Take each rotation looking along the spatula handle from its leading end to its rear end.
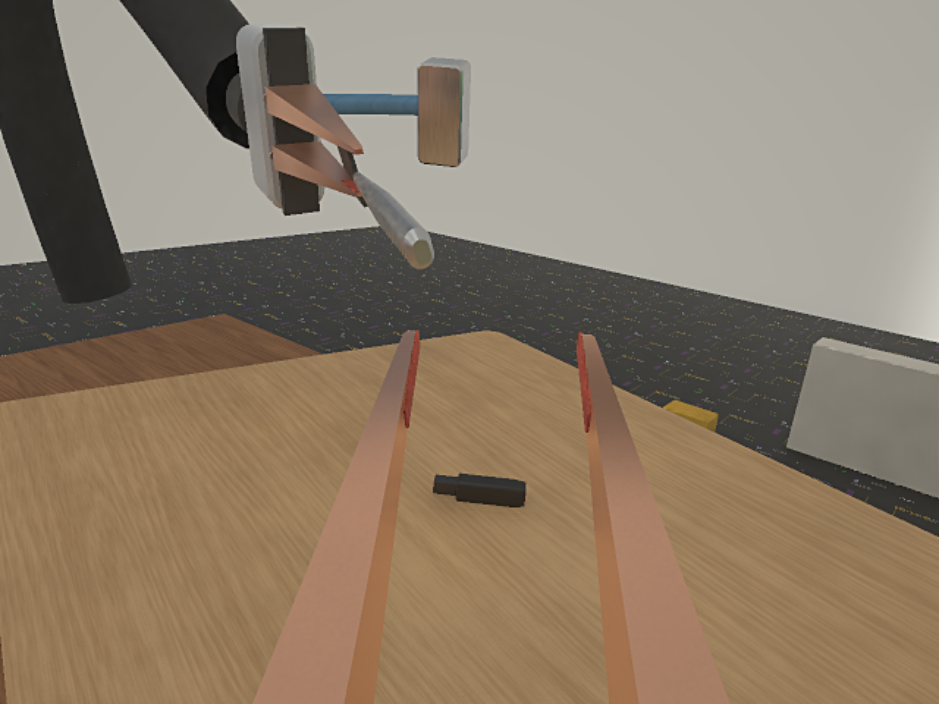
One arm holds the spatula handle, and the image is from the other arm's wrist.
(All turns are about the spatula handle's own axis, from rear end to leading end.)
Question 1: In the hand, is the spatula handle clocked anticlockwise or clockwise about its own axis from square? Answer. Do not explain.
Anticlockwise
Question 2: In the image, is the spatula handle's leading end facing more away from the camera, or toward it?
Toward
